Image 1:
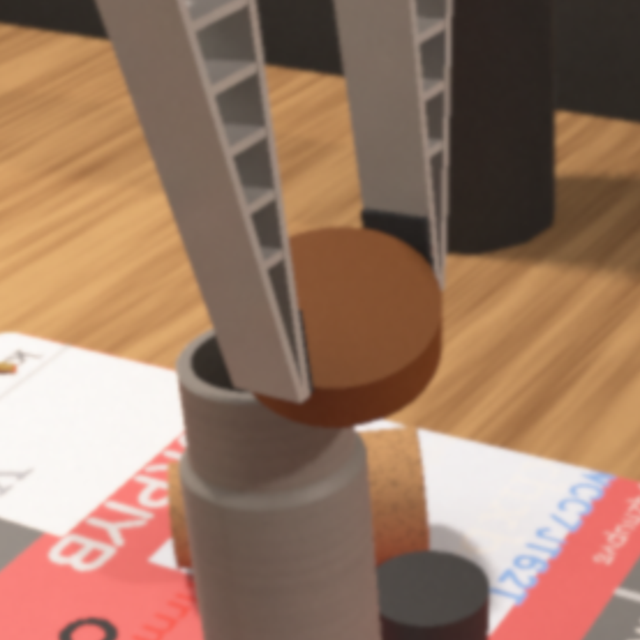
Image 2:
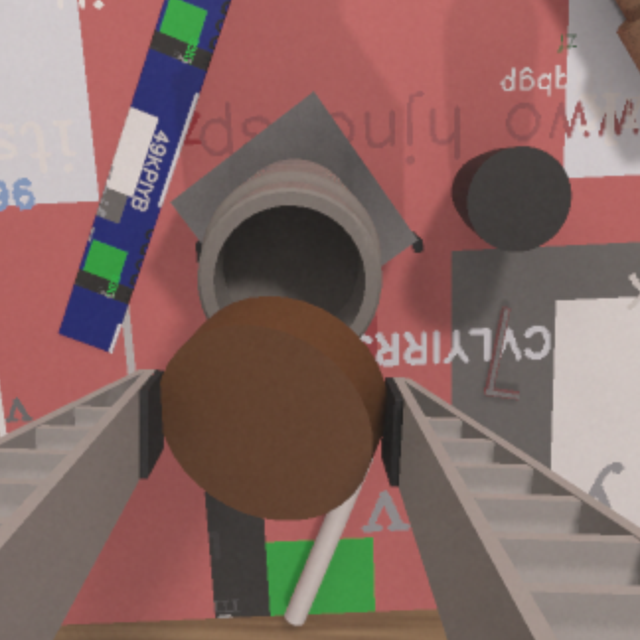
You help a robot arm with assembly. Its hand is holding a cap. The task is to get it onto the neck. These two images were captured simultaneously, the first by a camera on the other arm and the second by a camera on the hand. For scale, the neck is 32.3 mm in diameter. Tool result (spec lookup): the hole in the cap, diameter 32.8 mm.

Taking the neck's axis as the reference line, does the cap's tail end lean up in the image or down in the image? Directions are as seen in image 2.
Down
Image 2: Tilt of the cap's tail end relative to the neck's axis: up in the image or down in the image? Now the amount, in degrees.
Down, 12°
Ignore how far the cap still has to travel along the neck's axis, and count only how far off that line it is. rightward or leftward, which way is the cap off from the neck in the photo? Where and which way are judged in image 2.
leftward
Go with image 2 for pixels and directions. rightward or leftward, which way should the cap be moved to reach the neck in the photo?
rightward
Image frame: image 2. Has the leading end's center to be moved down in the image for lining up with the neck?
No
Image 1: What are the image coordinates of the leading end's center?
(338, 346)
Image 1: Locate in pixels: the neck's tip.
(261, 355)
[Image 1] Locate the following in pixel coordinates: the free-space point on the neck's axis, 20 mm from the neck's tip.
(250, 259)
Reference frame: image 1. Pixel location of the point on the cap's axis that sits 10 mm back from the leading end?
(336, 310)
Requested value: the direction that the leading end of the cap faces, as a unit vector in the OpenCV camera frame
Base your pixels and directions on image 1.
[0.11, 0.61, 0.79]
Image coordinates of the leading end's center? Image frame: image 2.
(284, 393)
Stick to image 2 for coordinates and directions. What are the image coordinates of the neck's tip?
(289, 282)
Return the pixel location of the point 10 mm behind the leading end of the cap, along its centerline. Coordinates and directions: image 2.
(264, 423)
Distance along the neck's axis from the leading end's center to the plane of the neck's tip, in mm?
7 mm
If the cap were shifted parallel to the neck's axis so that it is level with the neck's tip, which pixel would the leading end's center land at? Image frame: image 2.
(285, 382)
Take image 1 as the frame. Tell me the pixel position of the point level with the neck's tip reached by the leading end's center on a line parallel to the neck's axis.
(341, 379)
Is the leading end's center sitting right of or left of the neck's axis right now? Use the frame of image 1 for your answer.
Right
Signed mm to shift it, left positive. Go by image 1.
14 mm
